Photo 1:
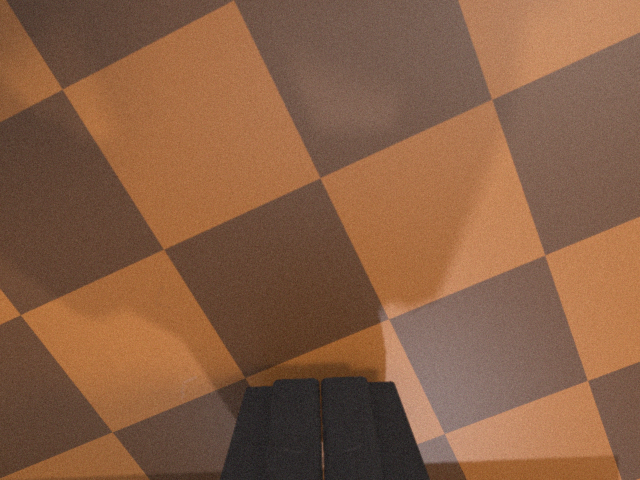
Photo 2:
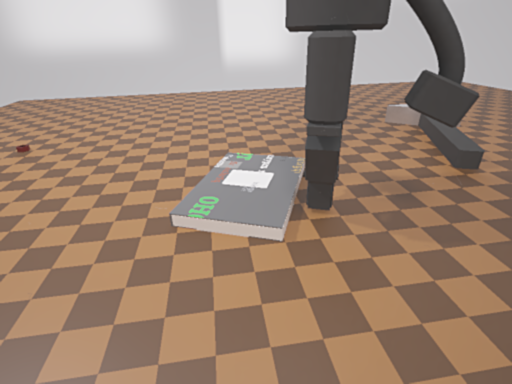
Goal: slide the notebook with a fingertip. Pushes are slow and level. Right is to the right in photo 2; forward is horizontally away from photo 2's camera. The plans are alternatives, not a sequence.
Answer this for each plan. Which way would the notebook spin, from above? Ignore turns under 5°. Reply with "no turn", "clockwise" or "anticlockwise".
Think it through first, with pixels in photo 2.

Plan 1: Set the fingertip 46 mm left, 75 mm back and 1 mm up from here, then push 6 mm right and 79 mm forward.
Center of mass: (248, 186)
Path: (266, 263) to (270, 200)
Looking along the push, its line passes 21 mm right of the center of mass.
Pushing on the right turns it counterclockwise.
Answer: anticlockwise

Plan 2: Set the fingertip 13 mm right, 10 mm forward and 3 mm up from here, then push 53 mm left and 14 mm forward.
Center of mass: (248, 186)
Path: (332, 193) to (269, 187)
The line of the push goes through the center of mass.
That leaves almost no lever to turn it.
Answer: no turn
